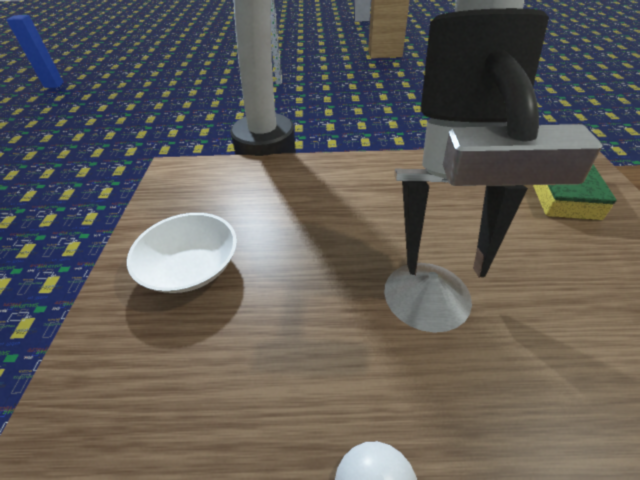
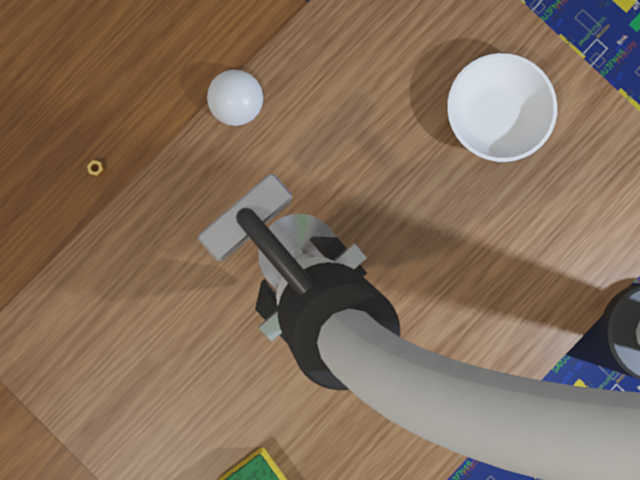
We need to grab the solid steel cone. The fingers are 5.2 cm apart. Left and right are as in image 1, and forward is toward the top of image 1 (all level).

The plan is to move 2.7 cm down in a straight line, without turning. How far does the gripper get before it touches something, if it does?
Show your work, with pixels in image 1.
Path of the gripper's tip: (444, 272) to (438, 290)
Height above the table: 2.7 cm to 0.0 cm
After 0.9 cm, a finger hits the solid steel cone at (411, 274).
Answer: About 0.9 cm
